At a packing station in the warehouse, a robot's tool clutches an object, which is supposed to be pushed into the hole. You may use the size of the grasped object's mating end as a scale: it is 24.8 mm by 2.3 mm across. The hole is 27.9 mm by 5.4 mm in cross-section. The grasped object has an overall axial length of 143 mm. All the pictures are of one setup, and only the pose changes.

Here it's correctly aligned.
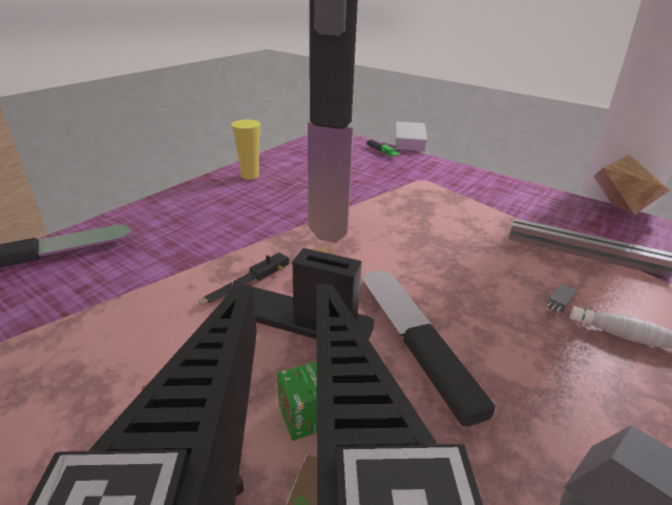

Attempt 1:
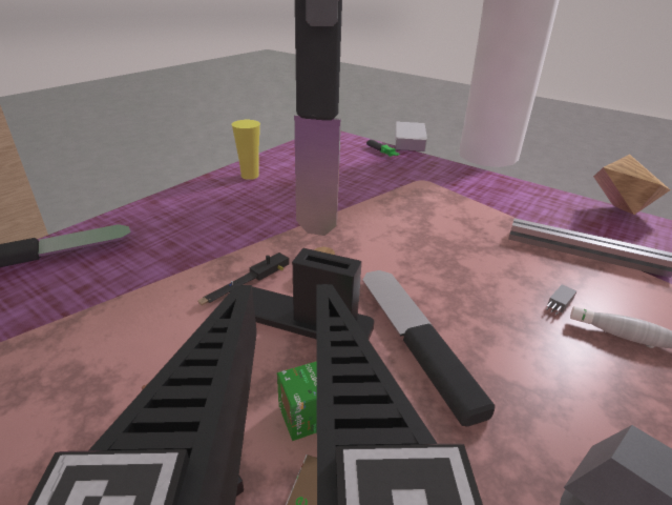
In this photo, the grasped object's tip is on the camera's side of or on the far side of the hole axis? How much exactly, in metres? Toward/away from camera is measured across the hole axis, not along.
0.0019 m to the far side
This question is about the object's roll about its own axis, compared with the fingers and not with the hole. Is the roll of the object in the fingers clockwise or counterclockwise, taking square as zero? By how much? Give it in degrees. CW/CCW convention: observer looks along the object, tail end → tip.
15° clockwise
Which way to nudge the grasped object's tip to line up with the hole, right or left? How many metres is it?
0.0069 m right
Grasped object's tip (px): [316, 234]
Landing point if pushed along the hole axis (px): [316, 259]
